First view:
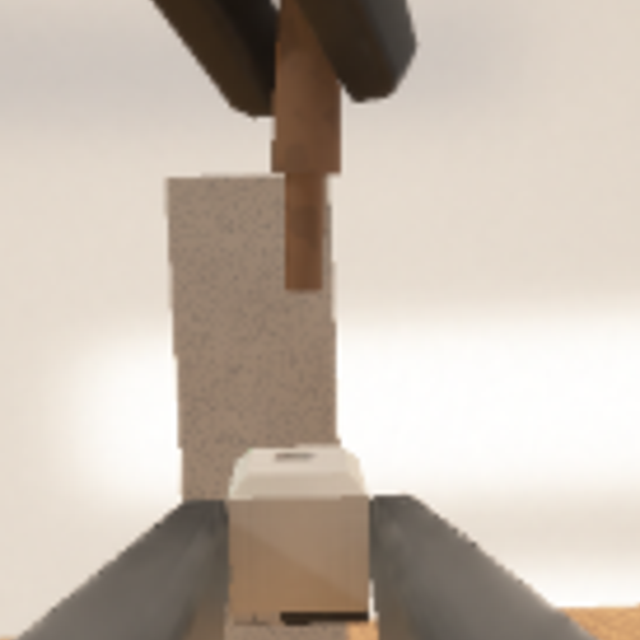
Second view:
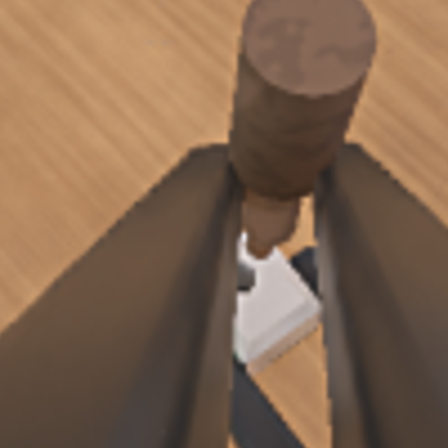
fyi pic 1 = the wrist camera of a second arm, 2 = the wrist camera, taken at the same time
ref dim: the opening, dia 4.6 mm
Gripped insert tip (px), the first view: (302,290)
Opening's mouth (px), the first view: (293,455)
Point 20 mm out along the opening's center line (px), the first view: (288,273)
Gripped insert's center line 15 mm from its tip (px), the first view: (306,141)
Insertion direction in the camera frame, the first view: [0.03, 0.97, 0.25]
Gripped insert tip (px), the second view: (259,245)
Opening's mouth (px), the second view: (241,278)
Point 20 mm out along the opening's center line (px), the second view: (242,236)
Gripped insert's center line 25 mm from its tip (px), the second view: (276,175)
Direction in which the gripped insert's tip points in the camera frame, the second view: [-0.08, 0.37, 0.92]
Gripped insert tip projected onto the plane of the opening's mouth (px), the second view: (257,283)
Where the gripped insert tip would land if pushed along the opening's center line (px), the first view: (307,459)
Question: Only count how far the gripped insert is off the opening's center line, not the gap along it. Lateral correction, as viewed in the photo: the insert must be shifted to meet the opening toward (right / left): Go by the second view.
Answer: Left
